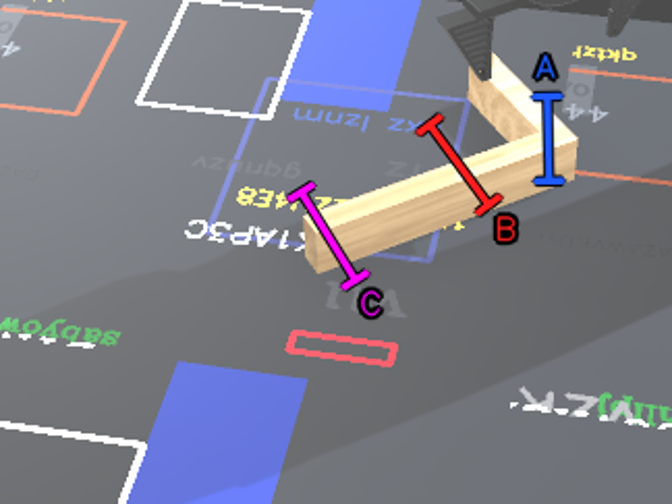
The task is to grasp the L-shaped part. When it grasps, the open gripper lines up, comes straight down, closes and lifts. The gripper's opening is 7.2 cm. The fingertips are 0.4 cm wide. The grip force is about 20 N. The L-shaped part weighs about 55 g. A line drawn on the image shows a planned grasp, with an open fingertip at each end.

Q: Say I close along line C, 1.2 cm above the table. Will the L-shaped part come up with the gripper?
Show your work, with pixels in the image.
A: Open fingertips: (301, 192) and (355, 280)
Way in: clear.
The fingers overlap it by 1.6 cm from their tips.
Width at the pads: 1.3 cm
Once gripped, the pads press on it head-on.
Weight: about 55 g
Center of mass: (467, 168), 8.9 cm horizontally from the middle of where it's gripped
The pads can hold that.
Answer: Yes.
